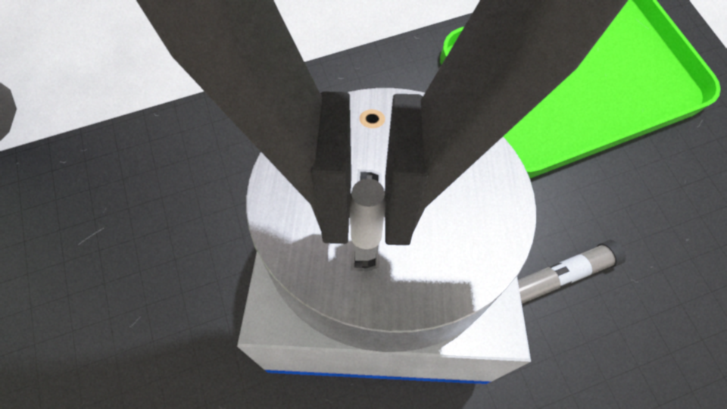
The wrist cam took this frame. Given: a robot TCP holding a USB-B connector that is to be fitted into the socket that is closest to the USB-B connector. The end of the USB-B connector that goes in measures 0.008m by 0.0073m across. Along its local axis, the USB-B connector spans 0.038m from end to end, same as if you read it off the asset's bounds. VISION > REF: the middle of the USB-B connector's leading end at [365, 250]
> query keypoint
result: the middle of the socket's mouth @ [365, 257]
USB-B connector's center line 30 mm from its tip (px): [367, 207]
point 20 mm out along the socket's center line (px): [366, 232]
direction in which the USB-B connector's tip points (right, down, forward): [-0.02, 0.52, 0.85]
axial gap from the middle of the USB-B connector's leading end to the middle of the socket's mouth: 5.8 mm
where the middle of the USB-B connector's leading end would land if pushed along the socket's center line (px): [365, 257]
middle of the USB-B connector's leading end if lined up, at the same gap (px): [365, 250]
